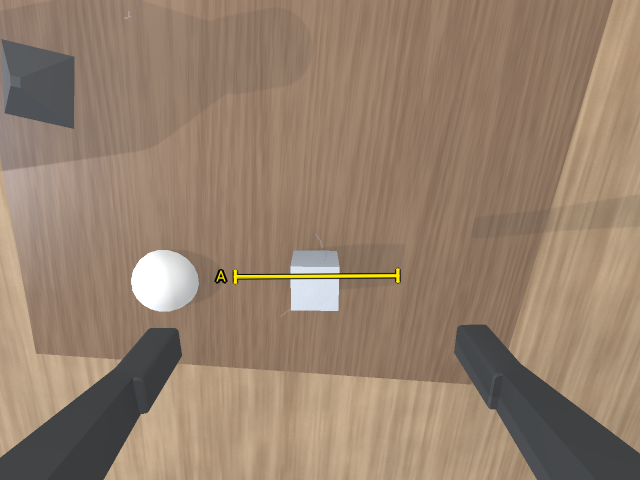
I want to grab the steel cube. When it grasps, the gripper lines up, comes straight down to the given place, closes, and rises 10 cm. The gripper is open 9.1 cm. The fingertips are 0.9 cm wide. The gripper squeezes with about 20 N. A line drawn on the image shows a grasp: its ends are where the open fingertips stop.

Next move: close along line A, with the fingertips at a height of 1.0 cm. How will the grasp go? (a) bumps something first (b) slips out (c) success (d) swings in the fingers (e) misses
c
